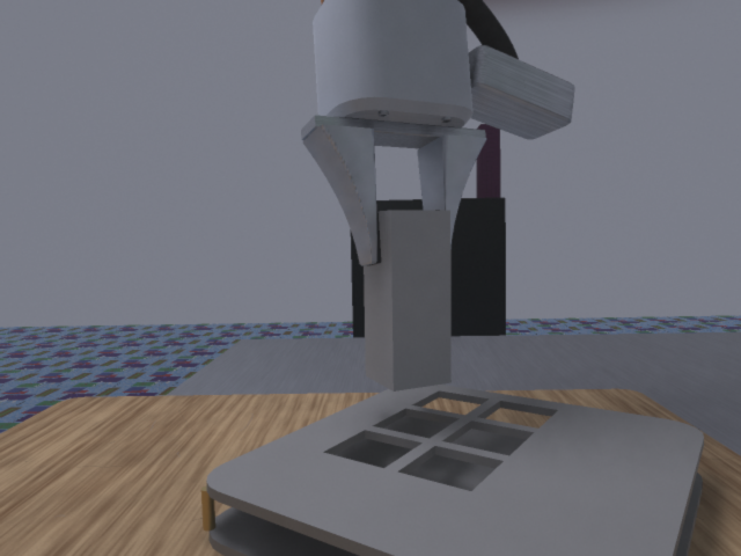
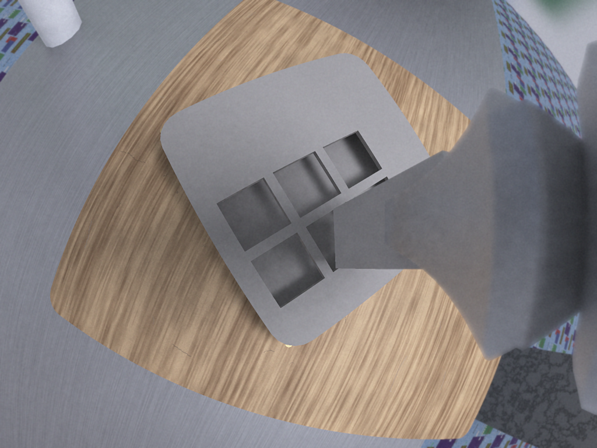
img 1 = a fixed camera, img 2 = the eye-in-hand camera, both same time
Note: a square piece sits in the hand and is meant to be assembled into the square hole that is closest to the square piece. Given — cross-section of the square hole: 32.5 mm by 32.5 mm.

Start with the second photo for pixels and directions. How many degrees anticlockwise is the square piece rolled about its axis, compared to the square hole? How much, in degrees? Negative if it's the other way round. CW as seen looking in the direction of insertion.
-30.9

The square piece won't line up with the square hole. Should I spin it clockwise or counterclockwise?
Spin it 30.9° counterclockwise.

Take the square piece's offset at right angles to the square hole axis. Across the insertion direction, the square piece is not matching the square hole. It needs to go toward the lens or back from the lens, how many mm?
Toward the lens, 2 mm.

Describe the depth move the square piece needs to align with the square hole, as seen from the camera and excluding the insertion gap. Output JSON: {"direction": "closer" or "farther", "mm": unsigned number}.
{"direction": "closer", "mm": 2}

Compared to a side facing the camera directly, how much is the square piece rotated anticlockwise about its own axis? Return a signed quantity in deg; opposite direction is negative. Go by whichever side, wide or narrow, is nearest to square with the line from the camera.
-9.9

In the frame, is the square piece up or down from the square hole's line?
It's down from the line in the frame.

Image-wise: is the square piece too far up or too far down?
Too far down
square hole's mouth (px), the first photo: (416, 422)
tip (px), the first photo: (407, 379)
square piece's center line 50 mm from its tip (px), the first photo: (406, 281)
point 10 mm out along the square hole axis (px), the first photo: (416, 402)
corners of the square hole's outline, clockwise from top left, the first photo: (372, 426), (405, 408), (459, 418), (429, 438)
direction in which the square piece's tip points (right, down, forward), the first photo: [0.02, 1.00, 0.09]
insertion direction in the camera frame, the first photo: [0.02, 1.00, 0.09]
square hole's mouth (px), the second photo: (340, 236)
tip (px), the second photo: (361, 238)
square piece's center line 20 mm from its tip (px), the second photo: (379, 234)
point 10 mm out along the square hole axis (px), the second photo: (346, 234)
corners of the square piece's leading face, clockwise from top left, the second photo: (333, 209), (383, 210), (386, 265), (335, 268)
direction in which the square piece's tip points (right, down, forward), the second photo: [-0.25, 0.14, 0.96]
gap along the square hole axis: 0.022 m
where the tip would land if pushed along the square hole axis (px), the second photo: (345, 241)
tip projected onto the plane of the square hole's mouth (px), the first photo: (408, 421)
